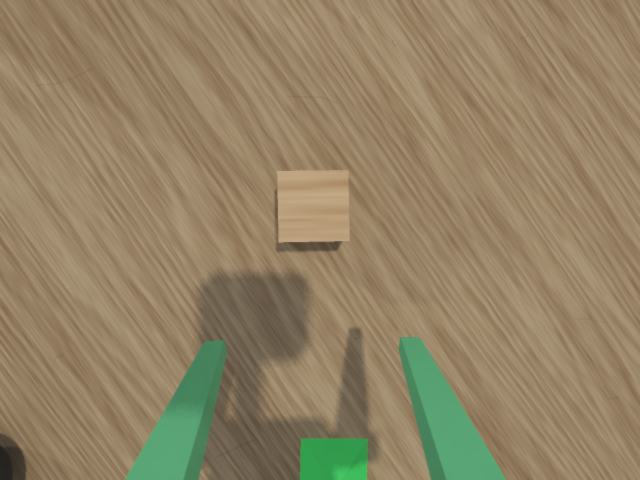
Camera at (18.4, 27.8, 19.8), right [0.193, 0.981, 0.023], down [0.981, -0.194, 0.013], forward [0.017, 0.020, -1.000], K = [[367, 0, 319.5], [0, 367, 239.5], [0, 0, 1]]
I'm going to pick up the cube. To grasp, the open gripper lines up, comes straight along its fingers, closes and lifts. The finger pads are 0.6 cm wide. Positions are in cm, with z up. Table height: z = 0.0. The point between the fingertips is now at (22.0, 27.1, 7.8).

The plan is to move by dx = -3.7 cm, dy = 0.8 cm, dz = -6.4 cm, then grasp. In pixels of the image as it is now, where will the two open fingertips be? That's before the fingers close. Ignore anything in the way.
(256, 231) and (370, 229)

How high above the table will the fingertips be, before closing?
1.3 cm

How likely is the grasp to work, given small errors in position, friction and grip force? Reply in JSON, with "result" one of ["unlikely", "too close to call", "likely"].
{"result": "likely"}

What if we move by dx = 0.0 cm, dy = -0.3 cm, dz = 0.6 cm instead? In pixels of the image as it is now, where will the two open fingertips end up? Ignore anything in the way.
(210, 354) and (393, 350)

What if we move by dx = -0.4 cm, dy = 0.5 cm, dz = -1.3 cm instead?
(246, 322) and (402, 319)

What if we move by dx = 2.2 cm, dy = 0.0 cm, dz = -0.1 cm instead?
(239, 411) and (411, 407)

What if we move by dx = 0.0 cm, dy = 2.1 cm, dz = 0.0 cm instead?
(288, 333) and (461, 330)

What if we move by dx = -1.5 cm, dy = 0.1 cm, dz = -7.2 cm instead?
(254, 276) and (363, 274)

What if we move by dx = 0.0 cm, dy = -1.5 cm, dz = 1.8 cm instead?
(156, 376) and (361, 372)

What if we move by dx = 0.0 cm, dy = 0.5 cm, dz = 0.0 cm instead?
(242, 342) and (415, 339)

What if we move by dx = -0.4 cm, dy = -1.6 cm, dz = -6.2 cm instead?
(220, 306) and (335, 304)
